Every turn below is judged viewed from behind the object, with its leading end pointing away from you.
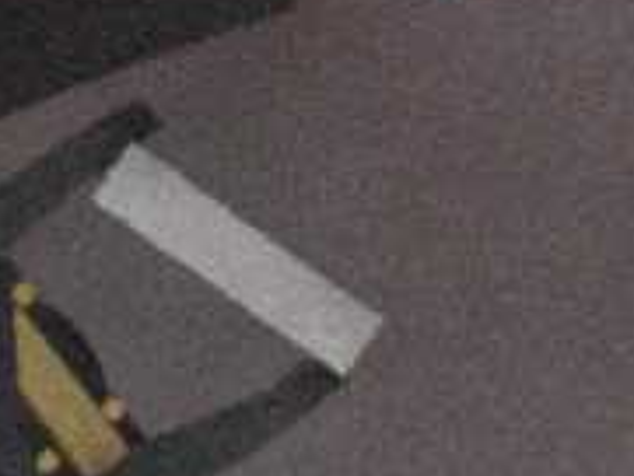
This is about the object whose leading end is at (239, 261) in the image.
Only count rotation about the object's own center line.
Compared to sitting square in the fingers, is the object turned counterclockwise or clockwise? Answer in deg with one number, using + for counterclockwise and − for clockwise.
-18
